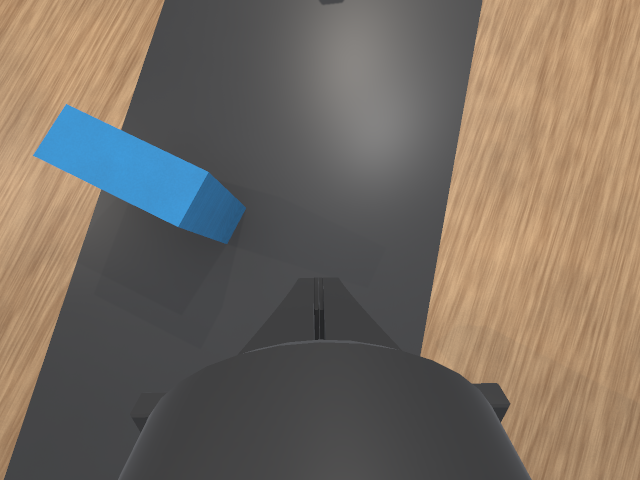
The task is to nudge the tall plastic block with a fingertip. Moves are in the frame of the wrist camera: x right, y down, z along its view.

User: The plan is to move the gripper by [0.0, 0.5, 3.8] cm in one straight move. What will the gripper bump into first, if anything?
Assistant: Nothing
